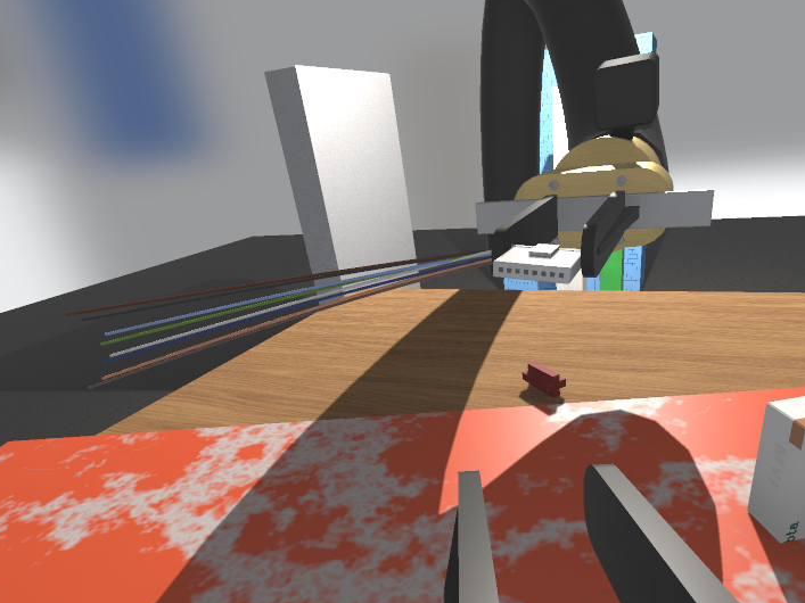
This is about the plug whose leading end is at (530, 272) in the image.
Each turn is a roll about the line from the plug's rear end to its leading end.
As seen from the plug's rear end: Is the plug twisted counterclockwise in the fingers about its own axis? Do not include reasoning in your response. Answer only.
yes
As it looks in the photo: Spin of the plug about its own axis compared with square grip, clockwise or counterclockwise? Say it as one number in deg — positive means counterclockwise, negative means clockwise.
-6
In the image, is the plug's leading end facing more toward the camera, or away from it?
toward
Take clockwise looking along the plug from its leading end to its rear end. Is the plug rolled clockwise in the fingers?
yes
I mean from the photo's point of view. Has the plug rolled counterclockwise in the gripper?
no
